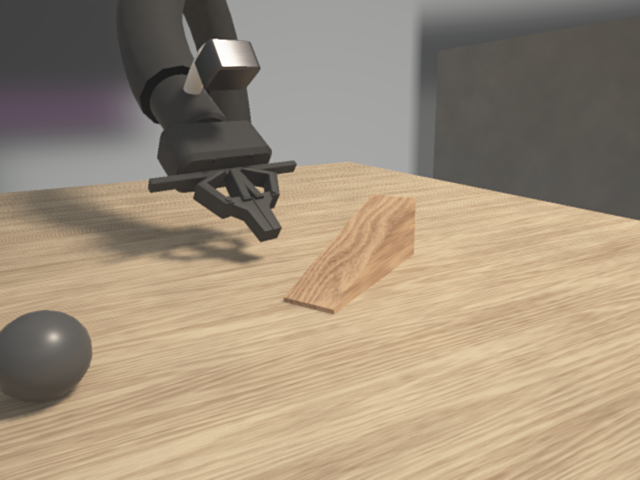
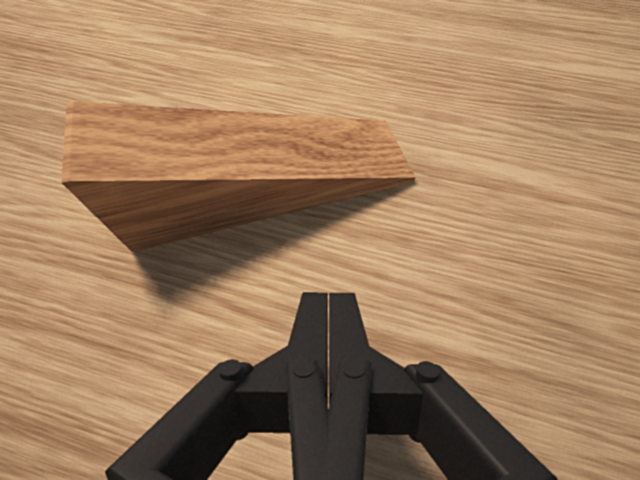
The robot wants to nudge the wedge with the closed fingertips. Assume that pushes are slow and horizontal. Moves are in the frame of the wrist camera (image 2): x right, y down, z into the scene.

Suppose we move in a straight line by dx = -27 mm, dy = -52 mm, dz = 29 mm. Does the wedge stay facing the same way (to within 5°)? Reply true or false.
false

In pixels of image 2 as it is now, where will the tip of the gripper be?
[254, 155]
